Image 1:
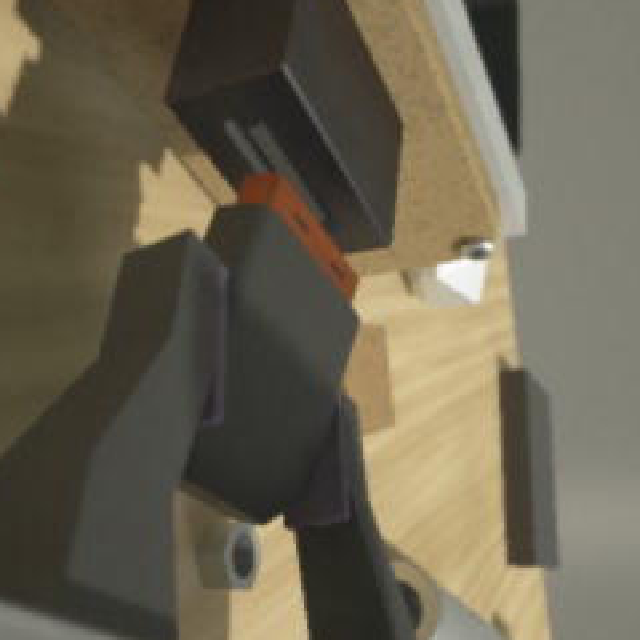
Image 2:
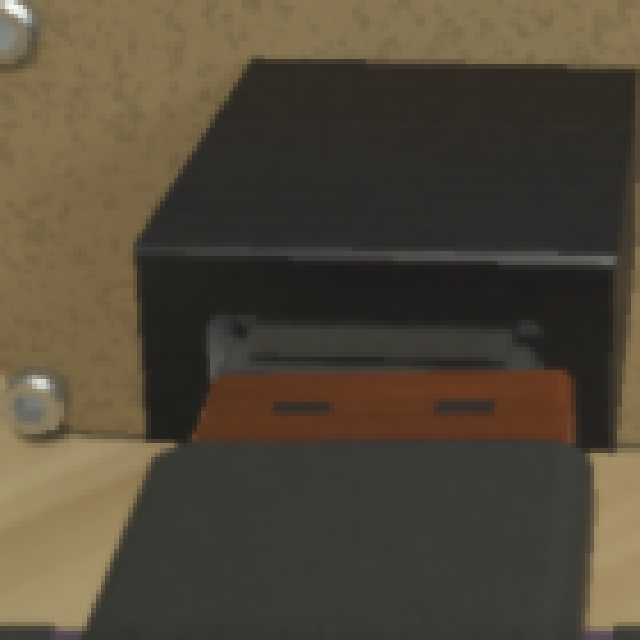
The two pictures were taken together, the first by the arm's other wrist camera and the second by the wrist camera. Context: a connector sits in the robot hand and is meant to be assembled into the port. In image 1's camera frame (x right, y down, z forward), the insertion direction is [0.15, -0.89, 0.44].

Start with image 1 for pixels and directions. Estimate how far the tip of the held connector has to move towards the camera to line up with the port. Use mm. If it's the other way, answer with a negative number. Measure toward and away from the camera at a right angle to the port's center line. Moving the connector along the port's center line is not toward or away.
2

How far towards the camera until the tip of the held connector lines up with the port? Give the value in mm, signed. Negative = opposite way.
2

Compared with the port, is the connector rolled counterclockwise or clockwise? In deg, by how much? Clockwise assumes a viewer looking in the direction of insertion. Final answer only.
counterclockwise, 1°

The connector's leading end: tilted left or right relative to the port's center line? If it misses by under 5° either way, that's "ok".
right

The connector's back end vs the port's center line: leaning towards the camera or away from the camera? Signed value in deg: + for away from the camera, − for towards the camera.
7

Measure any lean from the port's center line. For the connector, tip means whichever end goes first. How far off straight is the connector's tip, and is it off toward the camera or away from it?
7°, toward the camera

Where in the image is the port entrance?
(287, 182)

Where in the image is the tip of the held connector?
(306, 231)

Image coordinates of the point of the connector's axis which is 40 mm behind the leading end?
(214, 497)

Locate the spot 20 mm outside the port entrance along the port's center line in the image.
(266, 299)

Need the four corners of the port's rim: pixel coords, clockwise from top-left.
(221, 123), (264, 110), (344, 233), (306, 240)

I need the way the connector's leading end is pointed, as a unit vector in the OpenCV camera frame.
[0.31, -0.89, 0.33]

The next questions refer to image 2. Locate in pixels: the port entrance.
(376, 355)

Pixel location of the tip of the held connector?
(396, 399)

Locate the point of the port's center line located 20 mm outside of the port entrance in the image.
(294, 599)

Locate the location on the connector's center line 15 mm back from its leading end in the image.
(342, 628)

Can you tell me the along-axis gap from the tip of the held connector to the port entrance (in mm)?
7 mm

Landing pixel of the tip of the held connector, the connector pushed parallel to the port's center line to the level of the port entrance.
(418, 328)

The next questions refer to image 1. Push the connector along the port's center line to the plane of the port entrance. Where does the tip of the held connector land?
(312, 193)

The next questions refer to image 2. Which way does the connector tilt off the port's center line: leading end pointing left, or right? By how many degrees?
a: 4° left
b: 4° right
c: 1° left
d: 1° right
a
